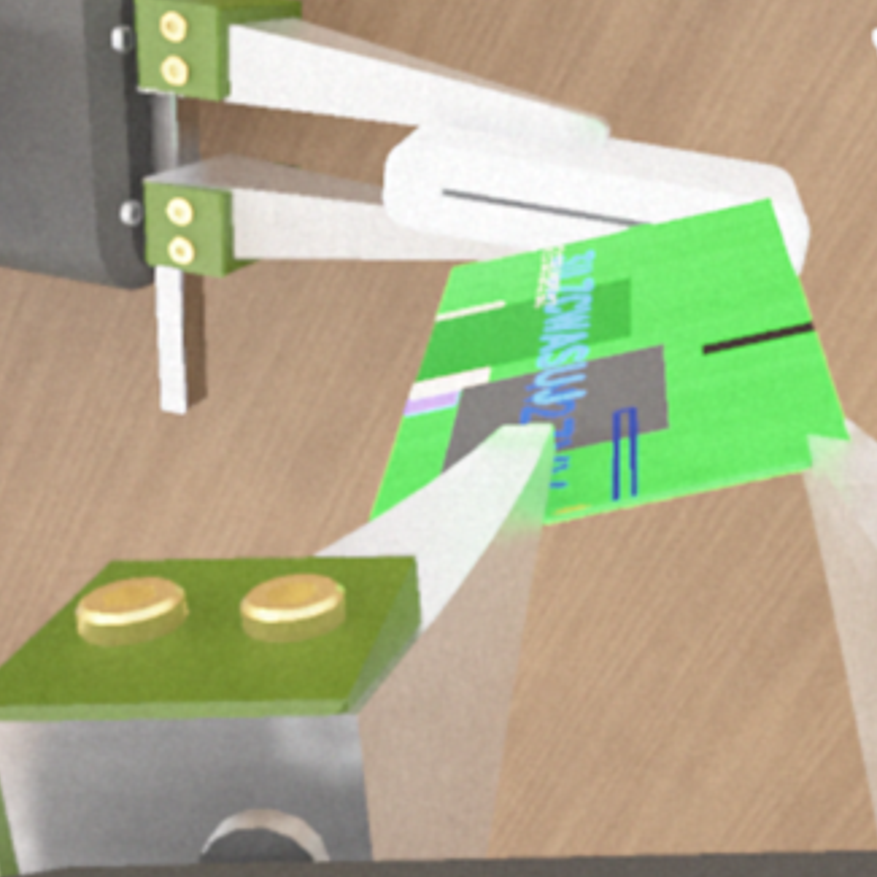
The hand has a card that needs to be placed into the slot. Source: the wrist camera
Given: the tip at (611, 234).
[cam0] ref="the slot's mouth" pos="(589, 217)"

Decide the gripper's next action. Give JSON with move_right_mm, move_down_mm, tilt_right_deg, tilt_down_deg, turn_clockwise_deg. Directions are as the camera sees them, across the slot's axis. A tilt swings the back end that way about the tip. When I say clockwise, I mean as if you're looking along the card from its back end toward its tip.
{"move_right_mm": -5.7, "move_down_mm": 3.0, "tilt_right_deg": -3, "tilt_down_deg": -6, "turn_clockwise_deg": 22}
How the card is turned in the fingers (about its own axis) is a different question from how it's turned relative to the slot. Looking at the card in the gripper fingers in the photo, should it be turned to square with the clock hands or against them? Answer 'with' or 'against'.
with
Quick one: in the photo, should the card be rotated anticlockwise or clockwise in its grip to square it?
It should be rotated clockwise in its grip.
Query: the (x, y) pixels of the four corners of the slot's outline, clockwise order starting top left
(443, 188), (733, 236), (731, 245), (443, 197)
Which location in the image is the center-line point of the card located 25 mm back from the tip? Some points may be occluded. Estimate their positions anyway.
(610, 291)
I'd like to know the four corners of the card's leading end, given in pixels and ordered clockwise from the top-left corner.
(461, 265), (762, 197), (763, 202), (463, 270)
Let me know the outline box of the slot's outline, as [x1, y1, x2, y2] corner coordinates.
[443, 188, 733, 245]
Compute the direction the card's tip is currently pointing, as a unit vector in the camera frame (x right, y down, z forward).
[-0.04, -0.49, 0.87]
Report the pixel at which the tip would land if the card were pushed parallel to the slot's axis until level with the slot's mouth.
(619, 200)
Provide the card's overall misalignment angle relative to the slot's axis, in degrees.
6
